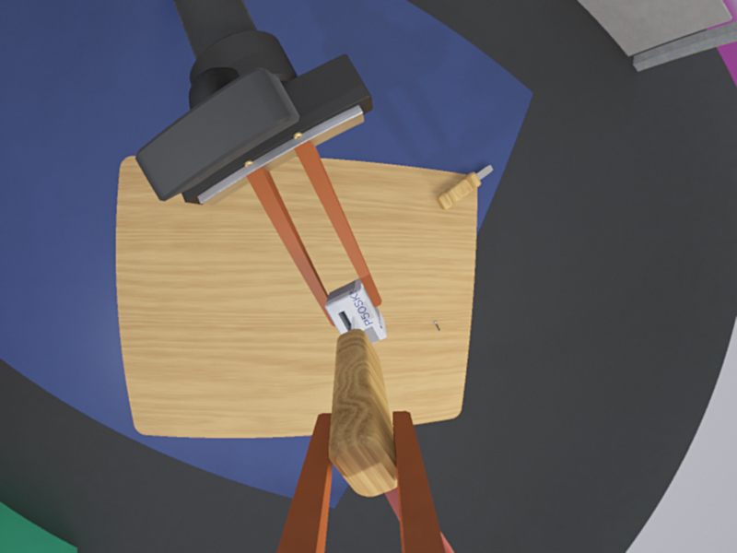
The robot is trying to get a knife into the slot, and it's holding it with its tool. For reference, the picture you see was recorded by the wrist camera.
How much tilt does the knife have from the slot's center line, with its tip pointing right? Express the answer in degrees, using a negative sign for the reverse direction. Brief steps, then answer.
Tip at [357, 322]
50 mm back along its center line: [359, 364]
If it were straight, that would be at [355, 366]
The difference has a component of 4.2 px right
At about 2.4 px/mm, that's 4.2 / 2.4 = 1.8 mm
Its rear end leans asin(1.8 / 50) = 2° that way, so its tip points left
Answer: -2

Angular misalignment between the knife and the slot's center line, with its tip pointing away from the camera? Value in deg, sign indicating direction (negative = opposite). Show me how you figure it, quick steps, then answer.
If it were straight, the knife would be seen about 22° from end-on
It's seen about 21° from end-on
Its rear end leans 22 - 21 = 1° closer to the camera, so its tip points farther from the camera
Answer: 1

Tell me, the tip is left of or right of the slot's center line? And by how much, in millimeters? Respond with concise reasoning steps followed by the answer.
Tip at [357, 322], slot at [345, 321]
Gap along the axis ≈ 5.3 mm
Pushed straight in, it lands at [357, 319]
Its miss has a component of 11.0 px right
Scale that way ≈ 1.78 px/mm
Offset = 11.0 / 1.78 = 6.2 mm
Answer: Right, 6.2 mm

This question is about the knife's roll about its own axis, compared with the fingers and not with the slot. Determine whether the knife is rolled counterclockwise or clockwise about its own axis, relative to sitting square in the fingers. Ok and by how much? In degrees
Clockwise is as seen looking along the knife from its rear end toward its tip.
Counterclockwise, 24°

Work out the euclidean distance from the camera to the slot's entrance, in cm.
20.2 cm

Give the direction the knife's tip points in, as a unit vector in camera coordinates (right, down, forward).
[-0.04, -0.23, 0.97]
